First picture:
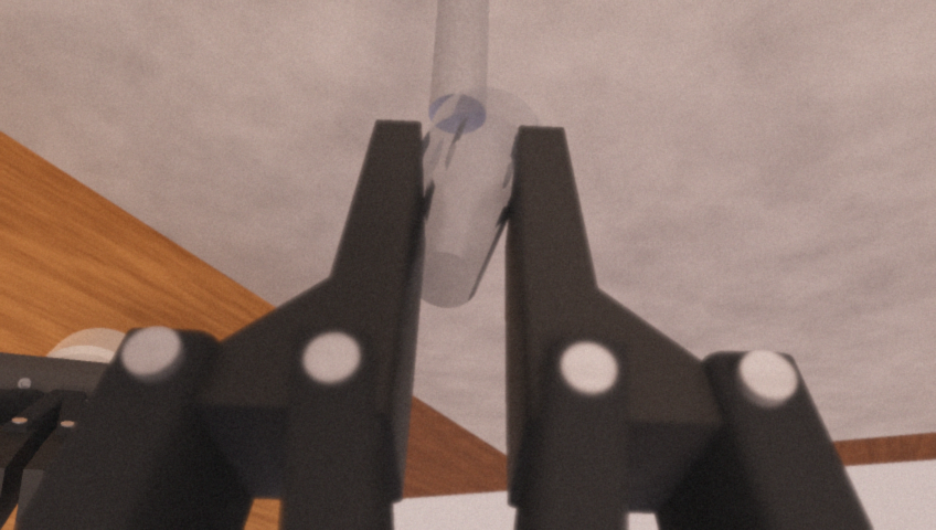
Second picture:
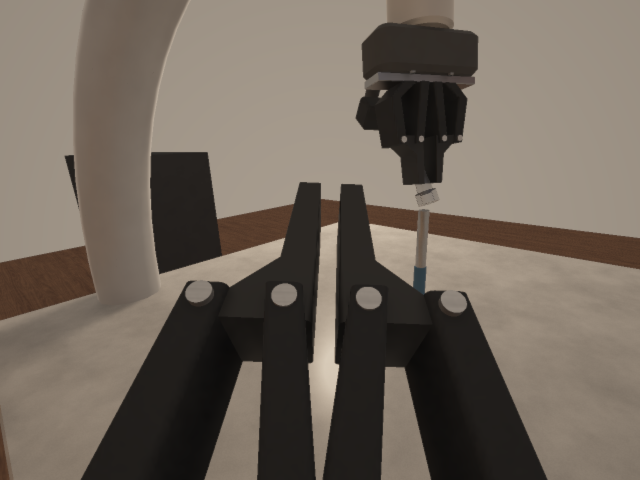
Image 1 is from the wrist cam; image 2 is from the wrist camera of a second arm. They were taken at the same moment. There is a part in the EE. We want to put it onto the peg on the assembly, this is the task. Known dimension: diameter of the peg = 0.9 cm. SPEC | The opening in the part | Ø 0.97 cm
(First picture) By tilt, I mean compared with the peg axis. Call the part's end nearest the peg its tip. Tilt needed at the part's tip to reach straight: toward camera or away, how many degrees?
Toward, 25°
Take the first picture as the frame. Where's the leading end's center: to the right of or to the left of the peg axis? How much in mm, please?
right, 5 mm
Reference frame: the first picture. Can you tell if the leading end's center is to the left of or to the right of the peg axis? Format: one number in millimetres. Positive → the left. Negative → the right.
-5
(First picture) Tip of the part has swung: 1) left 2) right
2
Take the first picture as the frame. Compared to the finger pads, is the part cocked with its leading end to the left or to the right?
right
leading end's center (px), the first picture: [486, 142]
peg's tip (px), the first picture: [457, 114]
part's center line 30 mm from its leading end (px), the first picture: [453, 248]
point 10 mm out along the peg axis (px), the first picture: [454, 165]
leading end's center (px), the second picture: [429, 203]
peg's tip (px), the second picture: [423, 210]
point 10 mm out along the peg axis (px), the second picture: [424, 198]
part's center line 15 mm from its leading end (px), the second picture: [423, 186]
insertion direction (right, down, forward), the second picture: [0.03, 0.95, 0.31]
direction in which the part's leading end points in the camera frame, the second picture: [0.29, 0.96, -0.05]
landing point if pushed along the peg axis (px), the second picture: [428, 209]
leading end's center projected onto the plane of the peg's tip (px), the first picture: [487, 115]
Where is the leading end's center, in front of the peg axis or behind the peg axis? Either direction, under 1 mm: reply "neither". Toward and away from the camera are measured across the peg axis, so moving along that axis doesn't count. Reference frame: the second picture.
behind
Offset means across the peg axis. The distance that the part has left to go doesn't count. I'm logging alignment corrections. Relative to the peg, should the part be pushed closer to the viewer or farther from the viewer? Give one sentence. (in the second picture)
It should be pushed closer to the viewer.
